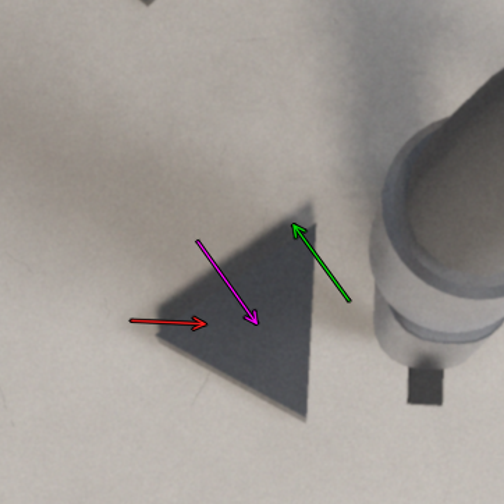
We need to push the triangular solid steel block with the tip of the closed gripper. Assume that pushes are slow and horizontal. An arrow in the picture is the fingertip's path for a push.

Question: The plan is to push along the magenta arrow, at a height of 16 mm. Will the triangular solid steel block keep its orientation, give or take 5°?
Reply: Yes
